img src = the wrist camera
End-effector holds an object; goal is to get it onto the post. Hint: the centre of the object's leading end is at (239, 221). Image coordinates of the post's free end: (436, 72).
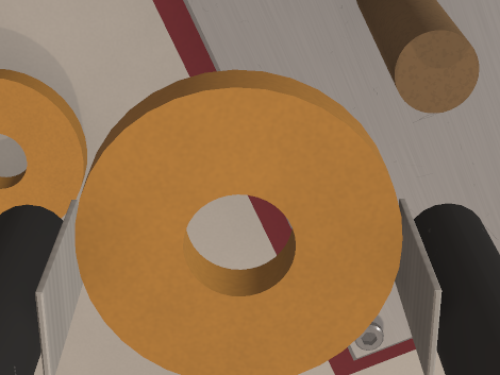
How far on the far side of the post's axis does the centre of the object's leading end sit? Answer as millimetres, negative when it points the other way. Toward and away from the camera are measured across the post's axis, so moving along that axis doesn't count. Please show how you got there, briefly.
Leading end at (239, 221), post at (436, 72)
Gap along the axis ≈ 9.6 mm
Pushed straight on, it lands at (239, 195)
Its miss has a component of 67.7 px farther from the camera
Scale that way ≈ 6.58 px/mm
Offset = 67.7 / 6.58 = 10.3 mm
Answer: 10.3
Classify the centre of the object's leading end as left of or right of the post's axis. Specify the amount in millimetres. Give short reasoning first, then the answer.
Leading end at (239, 221), post at (436, 72)
Gap along the axis ≈ 9.6 mm
Pushed straight on, it lands at (239, 195)
Its miss has a component of 221.9 px left
Scale that way ≈ 6.98 px/mm
Offset = 221.9 / 6.98 = 31.8 mm
Answer: Left, 31.8 mm
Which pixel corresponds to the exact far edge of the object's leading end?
(279, 349)
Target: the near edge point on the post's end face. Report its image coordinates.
(428, 31)
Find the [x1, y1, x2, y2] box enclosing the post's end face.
[394, 30, 479, 113]
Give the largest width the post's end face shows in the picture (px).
87 px
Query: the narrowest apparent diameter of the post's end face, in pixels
80 px
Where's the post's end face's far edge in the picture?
(444, 111)
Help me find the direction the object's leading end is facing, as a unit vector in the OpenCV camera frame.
[-0.03, -0.46, 0.89]
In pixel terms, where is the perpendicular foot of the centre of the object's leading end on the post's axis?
(449, 92)
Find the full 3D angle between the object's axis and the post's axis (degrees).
0°
